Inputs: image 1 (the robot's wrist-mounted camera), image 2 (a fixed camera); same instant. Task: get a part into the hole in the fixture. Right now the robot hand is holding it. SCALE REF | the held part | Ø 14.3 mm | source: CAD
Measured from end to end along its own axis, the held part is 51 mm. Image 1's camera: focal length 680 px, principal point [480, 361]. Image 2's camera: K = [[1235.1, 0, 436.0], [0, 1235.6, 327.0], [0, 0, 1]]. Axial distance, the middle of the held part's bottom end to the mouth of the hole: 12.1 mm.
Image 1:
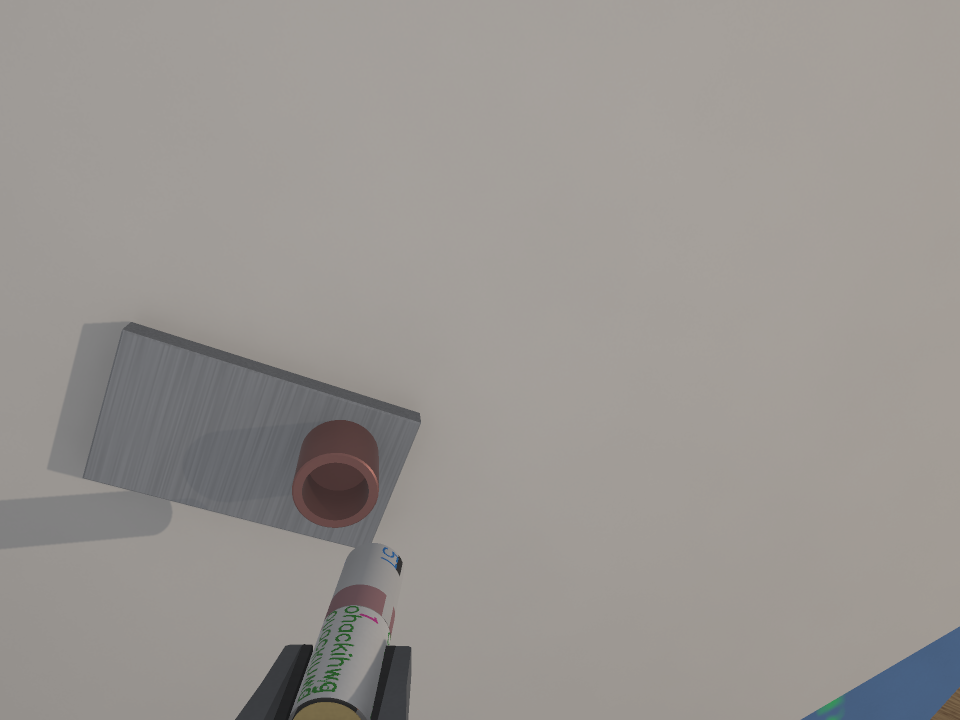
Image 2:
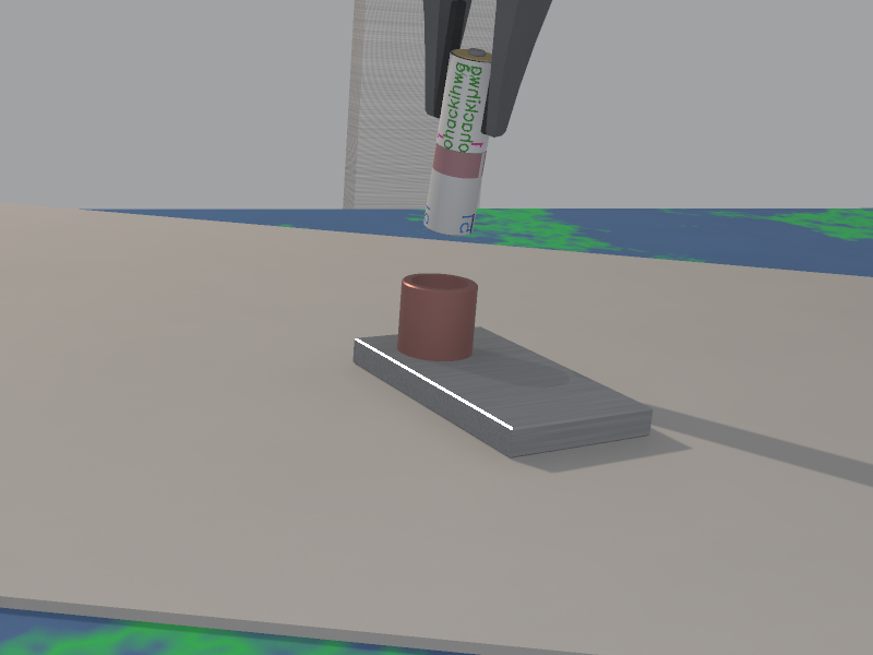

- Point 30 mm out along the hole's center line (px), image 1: [327, 566]
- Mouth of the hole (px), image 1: [335, 491]
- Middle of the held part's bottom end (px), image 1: [374, 568]

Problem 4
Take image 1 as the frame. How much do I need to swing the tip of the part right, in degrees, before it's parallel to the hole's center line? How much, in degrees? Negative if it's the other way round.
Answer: -9

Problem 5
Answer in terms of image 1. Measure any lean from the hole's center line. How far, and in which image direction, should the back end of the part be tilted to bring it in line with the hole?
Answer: 9° to the right

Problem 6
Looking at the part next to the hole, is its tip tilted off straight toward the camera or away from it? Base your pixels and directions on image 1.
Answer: Its tip is tilted off away from the camera.

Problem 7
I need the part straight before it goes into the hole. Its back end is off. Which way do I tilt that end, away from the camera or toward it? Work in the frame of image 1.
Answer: Away from the camera.
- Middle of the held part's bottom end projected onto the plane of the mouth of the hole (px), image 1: [374, 539]
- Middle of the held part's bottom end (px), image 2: [448, 227]

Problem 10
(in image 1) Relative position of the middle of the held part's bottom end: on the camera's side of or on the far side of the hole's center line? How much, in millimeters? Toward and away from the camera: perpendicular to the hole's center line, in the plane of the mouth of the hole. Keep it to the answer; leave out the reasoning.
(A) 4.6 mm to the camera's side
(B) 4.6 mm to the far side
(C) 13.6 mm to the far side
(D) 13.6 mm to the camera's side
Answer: C

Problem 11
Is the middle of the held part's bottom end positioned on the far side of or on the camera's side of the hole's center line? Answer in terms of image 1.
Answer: Far side
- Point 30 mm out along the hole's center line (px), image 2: [448, 173]
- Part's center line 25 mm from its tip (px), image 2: [461, 143]
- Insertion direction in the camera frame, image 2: [-0.07, 0.96, 0.26]
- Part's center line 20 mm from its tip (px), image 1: [359, 621]
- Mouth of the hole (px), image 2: [440, 281]
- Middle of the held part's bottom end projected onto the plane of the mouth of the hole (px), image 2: [444, 268]

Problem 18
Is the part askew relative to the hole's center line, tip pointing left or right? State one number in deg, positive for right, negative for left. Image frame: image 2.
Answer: -5

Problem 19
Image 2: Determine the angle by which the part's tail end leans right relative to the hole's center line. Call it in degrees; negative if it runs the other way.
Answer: 5

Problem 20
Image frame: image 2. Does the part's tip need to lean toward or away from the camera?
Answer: It needs to lean toward the camera.
